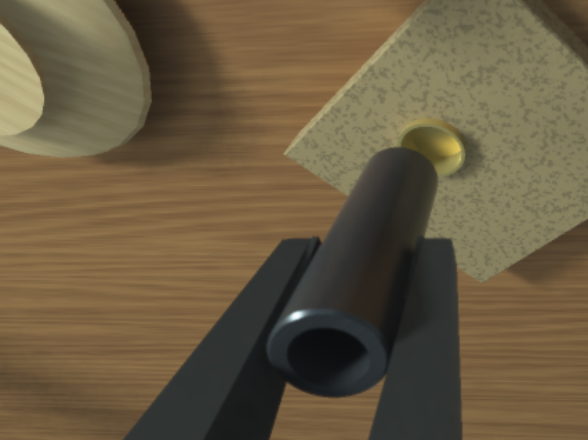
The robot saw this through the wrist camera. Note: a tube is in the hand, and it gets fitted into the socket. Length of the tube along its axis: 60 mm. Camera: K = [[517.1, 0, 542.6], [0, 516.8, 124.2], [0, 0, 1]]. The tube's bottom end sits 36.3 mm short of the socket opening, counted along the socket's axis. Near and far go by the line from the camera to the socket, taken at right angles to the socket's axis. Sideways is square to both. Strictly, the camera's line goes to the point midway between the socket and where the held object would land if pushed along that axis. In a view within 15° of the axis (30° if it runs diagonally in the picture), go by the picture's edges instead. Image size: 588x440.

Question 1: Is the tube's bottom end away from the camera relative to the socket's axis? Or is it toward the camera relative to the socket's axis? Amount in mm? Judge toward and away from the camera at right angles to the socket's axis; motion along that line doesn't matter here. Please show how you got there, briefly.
Leading end at (400, 180), socket at (431, 151)
Gap along the axis ≈ 36.3 mm
Pushed straight in, it lands at (431, 106)
Its miss has a component of 41.6 px toward the camera
Scale that way ≈ 2.25 px/mm
Offset = 41.6 / 2.25 = 18.5 mm
So: Toward, 18.5 mm

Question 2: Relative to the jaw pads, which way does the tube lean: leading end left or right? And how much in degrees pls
Left, 3°

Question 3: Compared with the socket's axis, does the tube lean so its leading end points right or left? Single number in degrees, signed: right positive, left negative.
-1

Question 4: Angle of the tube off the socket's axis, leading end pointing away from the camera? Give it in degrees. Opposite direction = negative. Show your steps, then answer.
If it were straight, the tube would be seen about 46° from end-on
It's seen about 32° from end-on
Its tail end leans 46 - 32 = 14° toward the camera, so its leading end points away from the camera
So: 14

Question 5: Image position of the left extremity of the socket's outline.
(401, 140)

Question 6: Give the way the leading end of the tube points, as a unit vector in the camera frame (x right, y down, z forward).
[-0.05, -0.40, 0.91]

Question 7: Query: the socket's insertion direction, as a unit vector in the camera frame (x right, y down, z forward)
[0.06, -0.59, 0.81]

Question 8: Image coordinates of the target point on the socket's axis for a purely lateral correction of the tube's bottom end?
(402, 227)
